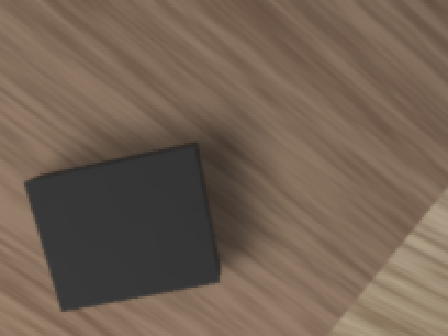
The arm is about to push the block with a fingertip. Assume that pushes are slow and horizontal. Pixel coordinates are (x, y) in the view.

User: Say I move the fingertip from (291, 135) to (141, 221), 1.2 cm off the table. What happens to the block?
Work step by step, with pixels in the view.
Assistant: In the view, it goes mostly left.
The center of mass is at (128, 228).
The push's line passes through the center of mass.
Pushing left, through the center of mass, slides it with almost no turn.
Answer: It slides along with almost no turn.
